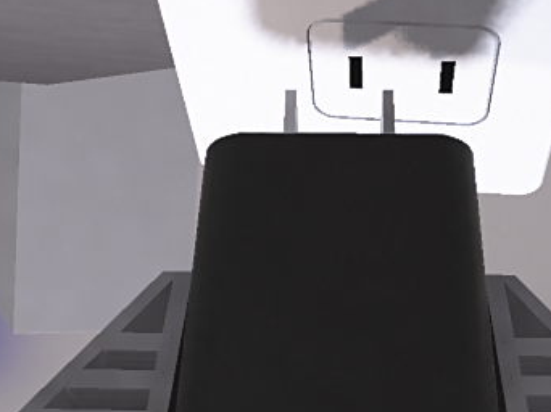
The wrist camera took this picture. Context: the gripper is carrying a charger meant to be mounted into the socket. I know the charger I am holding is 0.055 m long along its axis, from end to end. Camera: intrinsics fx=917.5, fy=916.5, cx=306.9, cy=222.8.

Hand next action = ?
Swing the charger's tail end 6° left and 2° away from the camera, pivoting on its tip. Move the charger 8.0 mm right and 1.8 mm away from the camera. Then guide it straight in.
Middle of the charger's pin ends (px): [339, 103]
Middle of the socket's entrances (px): [401, 75]
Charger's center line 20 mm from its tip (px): [338, 226]
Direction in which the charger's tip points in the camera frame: [0.03, -0.82, 0.57]
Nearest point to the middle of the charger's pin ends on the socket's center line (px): [397, 118]
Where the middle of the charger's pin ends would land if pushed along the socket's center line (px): [345, 60]
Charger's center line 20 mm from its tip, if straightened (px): [322, 228]
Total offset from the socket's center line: 8.2 mm
